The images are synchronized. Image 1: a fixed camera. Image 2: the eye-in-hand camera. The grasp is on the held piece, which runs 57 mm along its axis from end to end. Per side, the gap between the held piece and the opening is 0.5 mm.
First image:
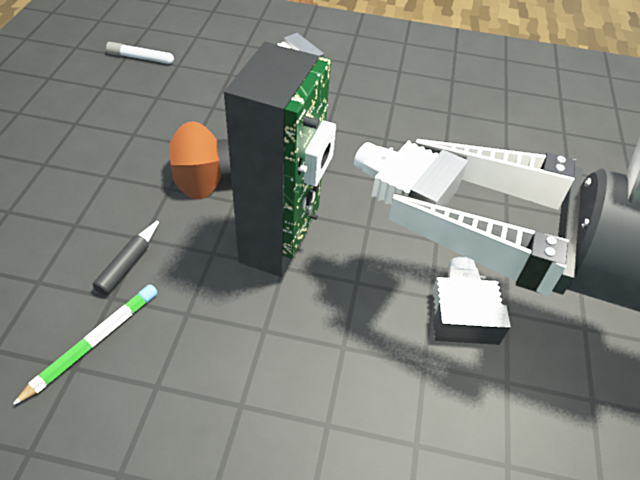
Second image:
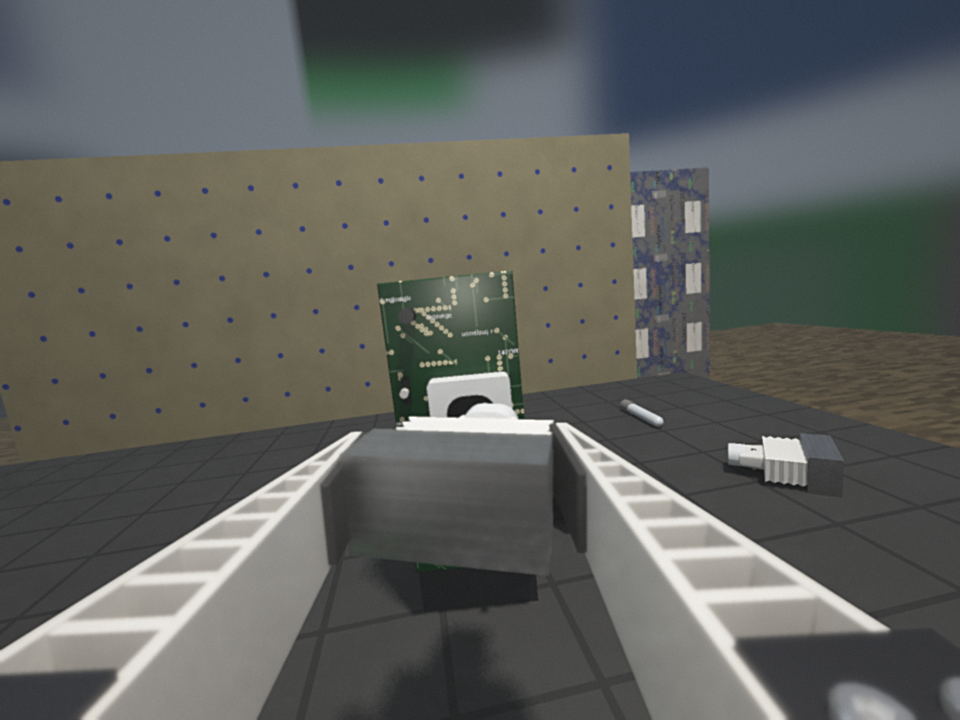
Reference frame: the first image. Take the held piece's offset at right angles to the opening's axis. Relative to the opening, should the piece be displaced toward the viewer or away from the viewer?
Toward the viewer
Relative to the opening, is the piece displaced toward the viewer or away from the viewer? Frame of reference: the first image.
Away from the viewer
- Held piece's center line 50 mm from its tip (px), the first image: (436, 189)
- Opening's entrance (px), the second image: (471, 413)
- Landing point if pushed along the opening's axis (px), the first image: (330, 145)
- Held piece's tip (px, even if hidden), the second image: (492, 421)
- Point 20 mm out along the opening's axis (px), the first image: (357, 164)
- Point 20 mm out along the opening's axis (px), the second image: (471, 430)
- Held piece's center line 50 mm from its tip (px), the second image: (450, 495)
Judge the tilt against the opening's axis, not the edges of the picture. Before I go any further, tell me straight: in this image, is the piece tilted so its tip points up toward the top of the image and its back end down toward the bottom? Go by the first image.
Yes
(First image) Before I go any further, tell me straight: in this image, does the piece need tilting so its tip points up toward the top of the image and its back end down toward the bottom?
No
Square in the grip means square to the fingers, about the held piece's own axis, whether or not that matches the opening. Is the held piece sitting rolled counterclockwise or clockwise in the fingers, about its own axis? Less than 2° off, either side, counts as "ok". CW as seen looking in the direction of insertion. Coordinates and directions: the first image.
ok
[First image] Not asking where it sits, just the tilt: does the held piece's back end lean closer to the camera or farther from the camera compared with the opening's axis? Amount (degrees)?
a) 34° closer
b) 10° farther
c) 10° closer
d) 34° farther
c
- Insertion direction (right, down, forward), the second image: [-0.02, -0.17, 0.99]
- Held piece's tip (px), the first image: (361, 154)
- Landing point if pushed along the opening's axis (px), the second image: (490, 405)
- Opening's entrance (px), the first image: (325, 155)
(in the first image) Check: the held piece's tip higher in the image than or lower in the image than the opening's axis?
Higher
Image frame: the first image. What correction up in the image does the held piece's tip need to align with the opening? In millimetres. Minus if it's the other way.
-6.6
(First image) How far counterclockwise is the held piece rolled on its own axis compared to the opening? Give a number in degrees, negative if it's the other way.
-3
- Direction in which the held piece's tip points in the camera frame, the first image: [-0.83, -0.45, 0.31]
